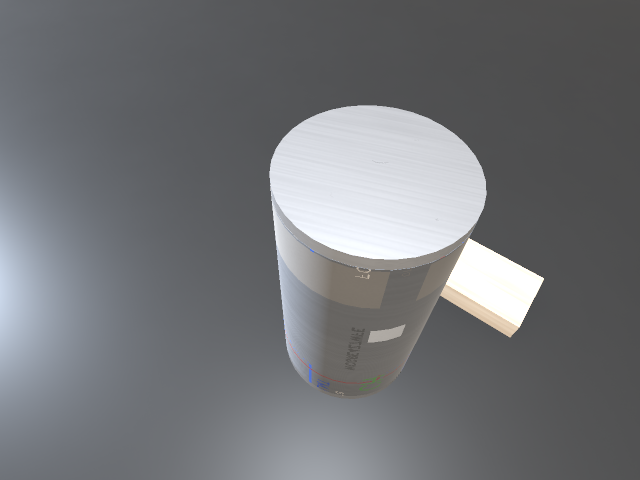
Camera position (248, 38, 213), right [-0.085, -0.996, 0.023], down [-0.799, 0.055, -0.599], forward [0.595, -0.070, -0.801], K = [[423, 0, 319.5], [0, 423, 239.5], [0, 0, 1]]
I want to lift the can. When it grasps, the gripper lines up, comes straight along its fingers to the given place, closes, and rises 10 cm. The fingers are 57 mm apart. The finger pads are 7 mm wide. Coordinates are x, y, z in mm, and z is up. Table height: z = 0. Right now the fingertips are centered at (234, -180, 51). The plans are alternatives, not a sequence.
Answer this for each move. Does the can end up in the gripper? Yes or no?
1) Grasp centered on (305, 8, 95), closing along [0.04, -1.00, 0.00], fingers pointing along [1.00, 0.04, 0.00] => No
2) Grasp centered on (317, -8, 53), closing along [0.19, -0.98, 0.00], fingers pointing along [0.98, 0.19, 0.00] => No
